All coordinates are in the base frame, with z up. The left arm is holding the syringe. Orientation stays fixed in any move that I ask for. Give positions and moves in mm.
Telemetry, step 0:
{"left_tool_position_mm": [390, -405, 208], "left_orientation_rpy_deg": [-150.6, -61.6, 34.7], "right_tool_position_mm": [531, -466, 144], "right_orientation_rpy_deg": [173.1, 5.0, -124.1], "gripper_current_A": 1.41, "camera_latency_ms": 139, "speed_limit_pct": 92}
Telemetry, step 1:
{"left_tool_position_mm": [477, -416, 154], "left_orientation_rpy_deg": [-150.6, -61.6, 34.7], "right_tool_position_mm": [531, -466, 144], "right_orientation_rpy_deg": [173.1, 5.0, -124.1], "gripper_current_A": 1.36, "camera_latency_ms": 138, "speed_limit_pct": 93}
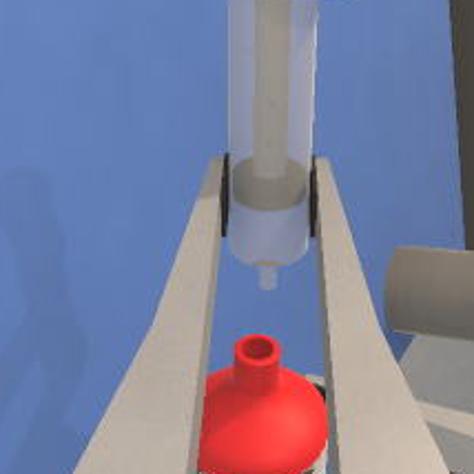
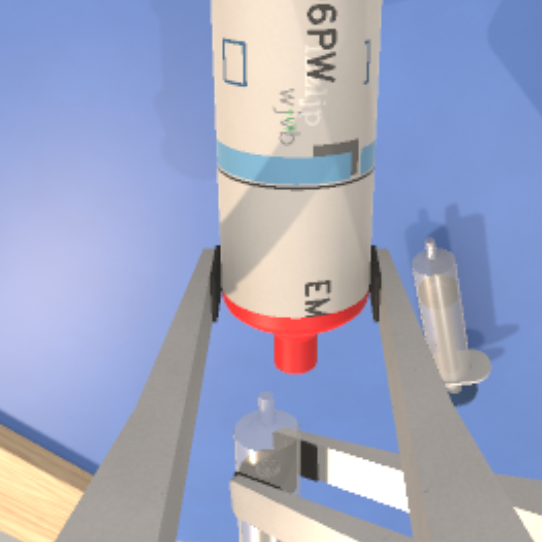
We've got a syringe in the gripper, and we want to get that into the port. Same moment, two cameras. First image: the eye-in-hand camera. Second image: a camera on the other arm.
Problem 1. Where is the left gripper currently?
[477, -416, 154]

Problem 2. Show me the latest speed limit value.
93%
